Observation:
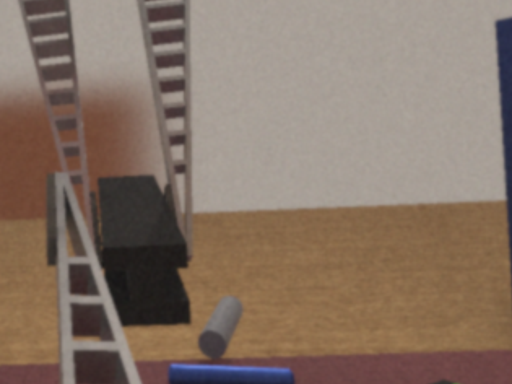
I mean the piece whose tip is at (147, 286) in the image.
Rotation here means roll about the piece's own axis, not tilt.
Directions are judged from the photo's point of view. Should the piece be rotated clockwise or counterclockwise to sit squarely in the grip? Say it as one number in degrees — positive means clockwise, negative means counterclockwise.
-3

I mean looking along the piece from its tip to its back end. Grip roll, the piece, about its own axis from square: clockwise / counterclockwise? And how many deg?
3 deg clockwise

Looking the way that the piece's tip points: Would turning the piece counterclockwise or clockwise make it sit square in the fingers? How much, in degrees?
3 deg clockwise
